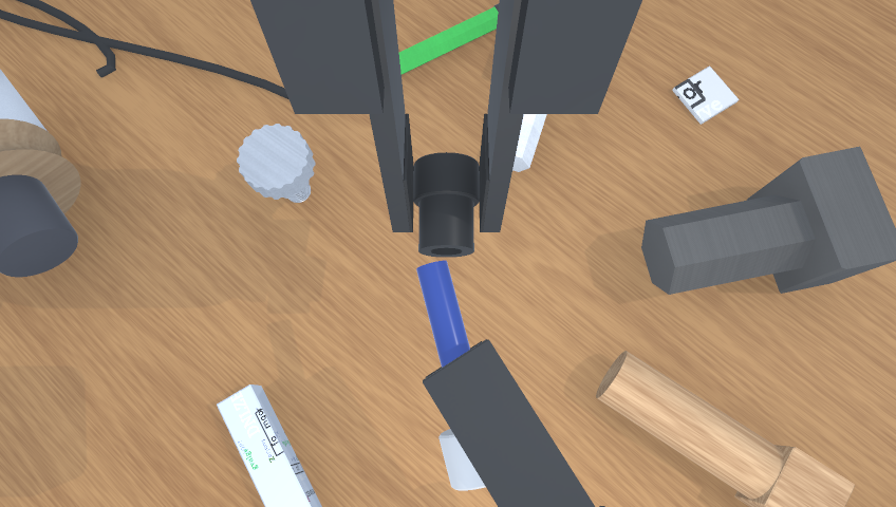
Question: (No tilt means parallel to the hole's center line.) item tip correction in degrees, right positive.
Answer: 15

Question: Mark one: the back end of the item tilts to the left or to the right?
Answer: right

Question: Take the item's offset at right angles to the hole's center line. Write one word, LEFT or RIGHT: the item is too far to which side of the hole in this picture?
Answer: LEFT
